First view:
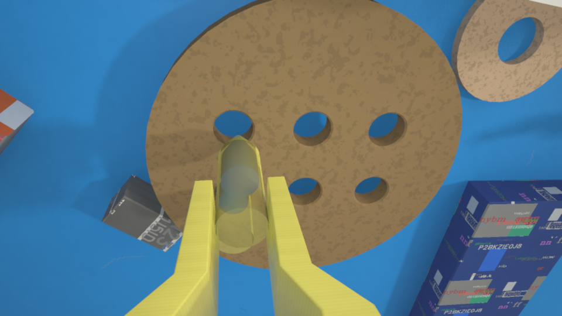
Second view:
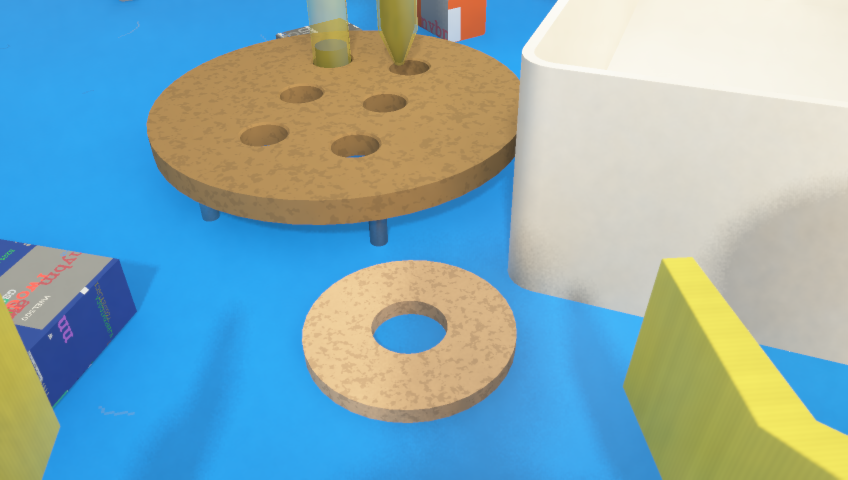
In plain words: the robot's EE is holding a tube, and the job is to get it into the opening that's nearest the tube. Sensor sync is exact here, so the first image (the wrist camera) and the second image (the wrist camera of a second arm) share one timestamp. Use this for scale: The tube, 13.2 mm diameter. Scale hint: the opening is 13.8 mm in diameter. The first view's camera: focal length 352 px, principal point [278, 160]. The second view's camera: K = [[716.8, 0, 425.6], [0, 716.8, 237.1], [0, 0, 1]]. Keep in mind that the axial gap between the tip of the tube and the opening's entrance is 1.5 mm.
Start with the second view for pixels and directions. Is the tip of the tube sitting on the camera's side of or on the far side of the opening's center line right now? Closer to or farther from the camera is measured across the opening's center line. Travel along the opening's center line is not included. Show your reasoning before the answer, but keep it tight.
The second view: tip at [399, 63], opening at [409, 66]
The first view: tip at [238, 139], opening at [233, 129]
Let g be the gap along the axis, d the offset away from the second view's camera, and s the offset to the right in the second view
s ≈ -3.3 mm
In the second view it looks 1.0 mm out along the axis: 0.92 g + 0.39 d = 1.0
In the first view it looks 1.7 mm across the axis (right is positive): -0.96 d - 0.27 s = 1.7
Solving: g = 1.4 mm, d = -0.8 mm
=> camera's side

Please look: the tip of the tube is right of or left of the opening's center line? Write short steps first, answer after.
Tip at [399, 63], opening at [409, 66]
Gap along the axis ≈ 1.5 mm
Pushed straight in, it lands at [399, 67]
Its miss has a component of 9.7 px left
Scale that way ≈ 2.91 px/mm
Offset = 9.7 / 2.91 = 3.3 mm
=> left

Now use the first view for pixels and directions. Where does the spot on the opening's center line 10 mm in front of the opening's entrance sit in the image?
[233, 144]

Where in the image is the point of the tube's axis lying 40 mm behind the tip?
[241, 216]

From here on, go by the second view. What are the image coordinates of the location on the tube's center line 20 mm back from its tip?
[396, 5]

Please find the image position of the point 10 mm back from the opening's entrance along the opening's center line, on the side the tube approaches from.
[408, 38]

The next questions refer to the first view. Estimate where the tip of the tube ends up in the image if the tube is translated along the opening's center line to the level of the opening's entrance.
[238, 137]

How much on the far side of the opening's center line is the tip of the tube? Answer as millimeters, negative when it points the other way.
3.0

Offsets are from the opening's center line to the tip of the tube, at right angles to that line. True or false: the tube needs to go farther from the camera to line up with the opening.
False

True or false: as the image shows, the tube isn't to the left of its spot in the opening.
True

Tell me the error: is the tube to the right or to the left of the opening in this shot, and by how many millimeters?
To the right, 1.6 millimeters

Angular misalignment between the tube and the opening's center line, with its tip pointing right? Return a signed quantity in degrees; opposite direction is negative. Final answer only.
0
